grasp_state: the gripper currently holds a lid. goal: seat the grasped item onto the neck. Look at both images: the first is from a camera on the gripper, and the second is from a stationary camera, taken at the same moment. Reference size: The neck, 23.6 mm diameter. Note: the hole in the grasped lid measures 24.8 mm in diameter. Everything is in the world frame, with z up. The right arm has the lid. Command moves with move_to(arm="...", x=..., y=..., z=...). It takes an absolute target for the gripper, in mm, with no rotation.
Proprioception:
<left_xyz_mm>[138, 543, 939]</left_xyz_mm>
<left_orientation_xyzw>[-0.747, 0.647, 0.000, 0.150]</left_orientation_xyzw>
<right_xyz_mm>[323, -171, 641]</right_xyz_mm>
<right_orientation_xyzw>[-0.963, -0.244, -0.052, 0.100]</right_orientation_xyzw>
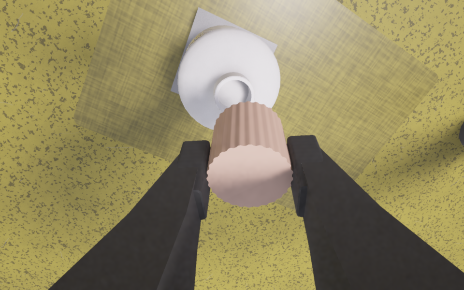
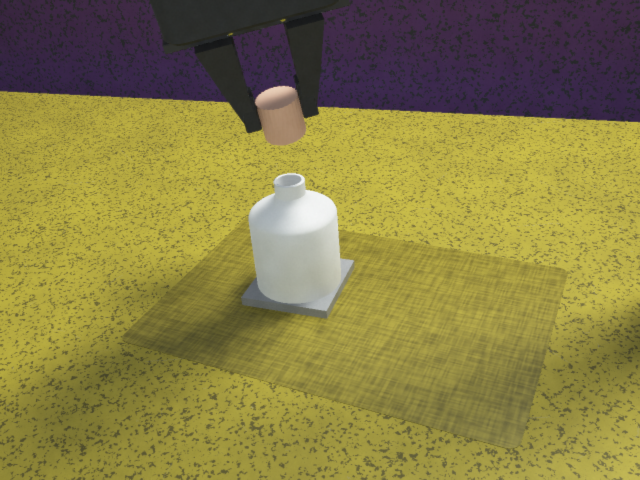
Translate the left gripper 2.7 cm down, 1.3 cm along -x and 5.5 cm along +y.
move_to(arm="left", x=125, y=598, z=912)

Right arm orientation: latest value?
[-0.963, -0.244, -0.052, 0.100]
